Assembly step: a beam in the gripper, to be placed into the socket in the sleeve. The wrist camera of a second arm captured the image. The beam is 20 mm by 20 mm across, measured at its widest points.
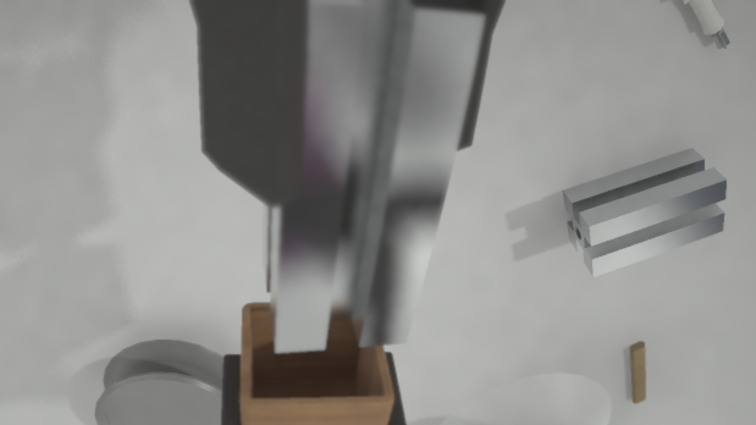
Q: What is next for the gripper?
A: Swing the beam's tail end 3° away from the camera, pivoting on its tip. Turn it 5° clockwise, as seen from its tail end. Move the beam 2 mm left and 3 mm toward the camera. Then guide it straight in.

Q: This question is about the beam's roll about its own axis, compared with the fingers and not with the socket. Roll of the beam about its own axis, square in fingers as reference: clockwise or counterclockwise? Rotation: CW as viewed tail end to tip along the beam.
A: clockwise

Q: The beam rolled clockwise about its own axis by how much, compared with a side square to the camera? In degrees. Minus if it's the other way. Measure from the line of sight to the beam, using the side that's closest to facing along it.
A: -15
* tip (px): (330, 300)
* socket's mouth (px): (313, 348)
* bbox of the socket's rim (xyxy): [250, 305, 384, 399]
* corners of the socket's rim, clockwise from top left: (250, 306), (366, 305), (384, 396), (250, 399)
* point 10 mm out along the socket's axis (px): (317, 303)
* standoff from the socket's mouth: 8 mm
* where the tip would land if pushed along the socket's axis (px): (327, 337)
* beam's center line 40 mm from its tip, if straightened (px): (350, 54)
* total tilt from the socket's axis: 4°
